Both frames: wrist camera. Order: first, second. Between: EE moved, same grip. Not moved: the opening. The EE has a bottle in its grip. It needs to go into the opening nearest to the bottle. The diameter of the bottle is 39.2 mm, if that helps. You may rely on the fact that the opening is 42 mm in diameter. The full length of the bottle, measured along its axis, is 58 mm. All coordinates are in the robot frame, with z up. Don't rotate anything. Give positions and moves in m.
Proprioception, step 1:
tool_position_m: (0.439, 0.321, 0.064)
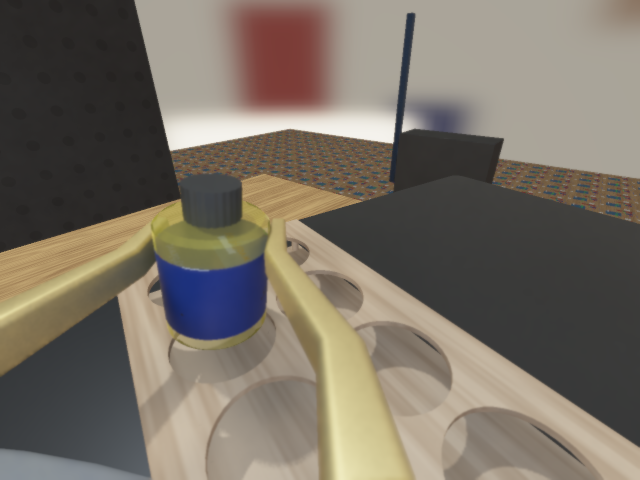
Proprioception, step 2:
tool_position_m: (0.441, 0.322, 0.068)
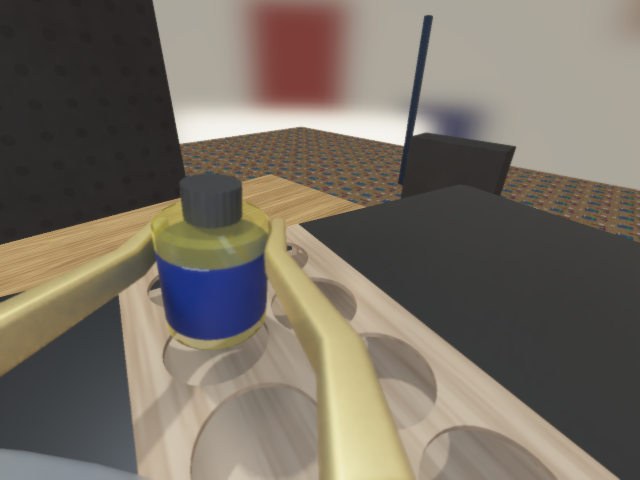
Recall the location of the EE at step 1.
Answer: (0.439, 0.321, 0.064)
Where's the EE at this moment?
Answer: (0.441, 0.322, 0.068)
